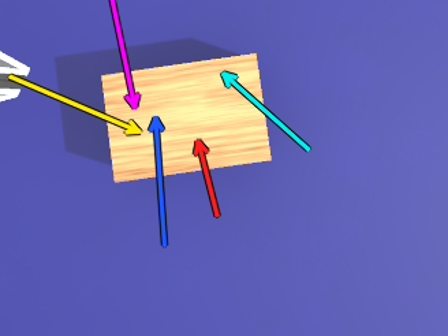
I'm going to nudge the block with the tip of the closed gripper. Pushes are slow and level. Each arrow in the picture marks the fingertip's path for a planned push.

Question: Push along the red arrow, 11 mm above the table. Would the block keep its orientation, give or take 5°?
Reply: Yes
